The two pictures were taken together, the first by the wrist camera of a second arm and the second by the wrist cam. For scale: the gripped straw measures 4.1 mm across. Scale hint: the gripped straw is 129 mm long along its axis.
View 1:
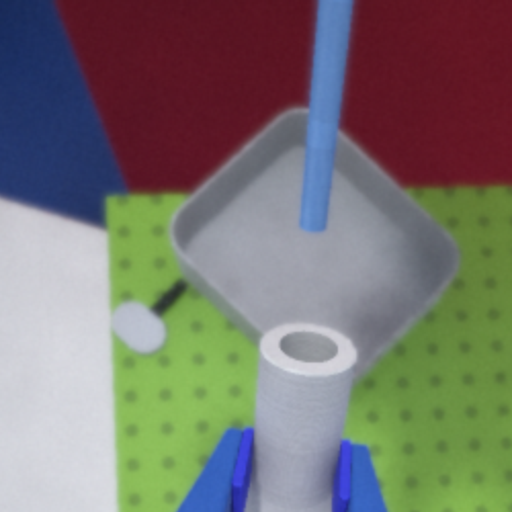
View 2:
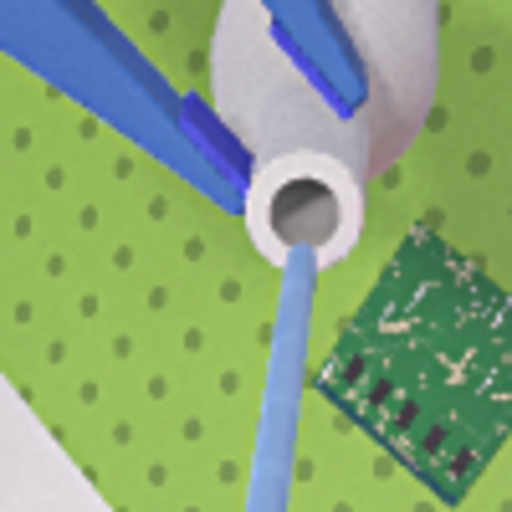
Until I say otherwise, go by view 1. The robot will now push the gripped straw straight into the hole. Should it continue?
Yes. It's lined up and straight, so guide it straight in.
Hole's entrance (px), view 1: [308, 346]
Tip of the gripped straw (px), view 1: [312, 226]
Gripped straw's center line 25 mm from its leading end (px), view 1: [333, 26]
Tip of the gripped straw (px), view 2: [301, 259]
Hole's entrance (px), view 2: [304, 214]
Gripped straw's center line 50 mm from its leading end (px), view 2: [277, 432]
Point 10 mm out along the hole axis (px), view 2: [301, 241]
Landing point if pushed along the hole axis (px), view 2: [309, 201]
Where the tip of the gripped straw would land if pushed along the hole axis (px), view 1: [299, 347]
